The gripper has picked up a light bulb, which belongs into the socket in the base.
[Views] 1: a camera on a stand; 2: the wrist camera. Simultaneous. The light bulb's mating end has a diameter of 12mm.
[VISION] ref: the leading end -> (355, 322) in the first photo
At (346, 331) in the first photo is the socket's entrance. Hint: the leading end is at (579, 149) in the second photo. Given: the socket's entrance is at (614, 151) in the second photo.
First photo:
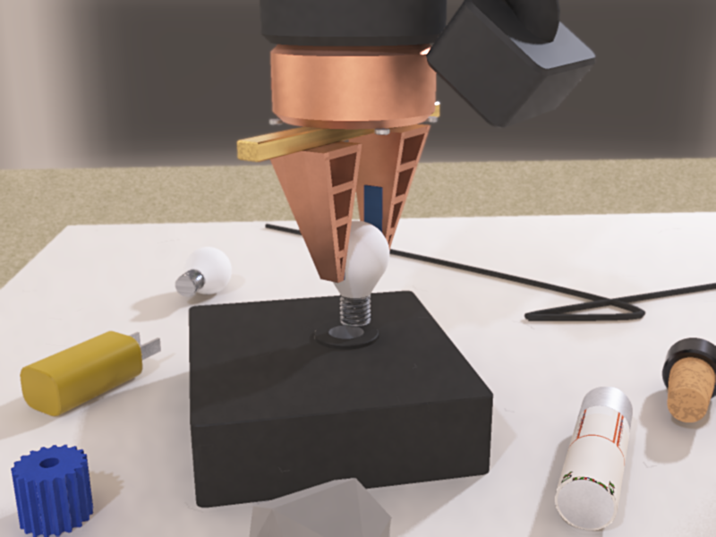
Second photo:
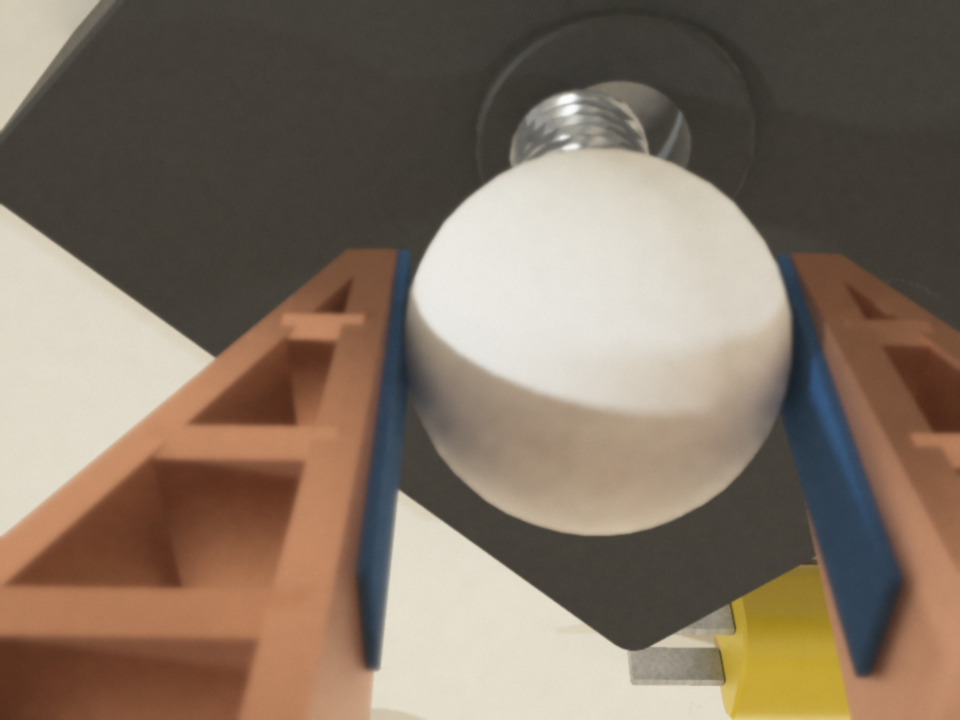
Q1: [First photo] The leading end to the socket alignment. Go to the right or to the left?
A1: Left
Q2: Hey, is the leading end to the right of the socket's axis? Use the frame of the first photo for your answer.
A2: Yes
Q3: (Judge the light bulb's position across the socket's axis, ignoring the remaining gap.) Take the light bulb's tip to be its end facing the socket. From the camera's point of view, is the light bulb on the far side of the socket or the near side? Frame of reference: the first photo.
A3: The far side
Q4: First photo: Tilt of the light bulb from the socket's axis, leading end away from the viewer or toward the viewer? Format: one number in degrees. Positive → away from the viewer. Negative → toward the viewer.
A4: -1
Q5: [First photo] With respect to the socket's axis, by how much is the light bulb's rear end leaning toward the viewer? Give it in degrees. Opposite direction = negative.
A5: -1
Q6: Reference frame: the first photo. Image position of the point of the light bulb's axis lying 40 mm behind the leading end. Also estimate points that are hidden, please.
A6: (355, 222)
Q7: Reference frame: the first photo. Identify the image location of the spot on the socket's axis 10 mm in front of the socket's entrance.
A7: (346, 307)
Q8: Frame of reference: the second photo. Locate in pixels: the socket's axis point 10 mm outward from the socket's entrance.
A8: (623, 209)
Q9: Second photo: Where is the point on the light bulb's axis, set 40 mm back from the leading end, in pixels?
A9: (605, 474)
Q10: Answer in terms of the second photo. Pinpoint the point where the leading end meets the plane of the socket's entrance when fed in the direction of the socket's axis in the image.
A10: (577, 131)
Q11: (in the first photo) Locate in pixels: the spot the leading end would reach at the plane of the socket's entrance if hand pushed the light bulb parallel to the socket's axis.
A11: (355, 330)
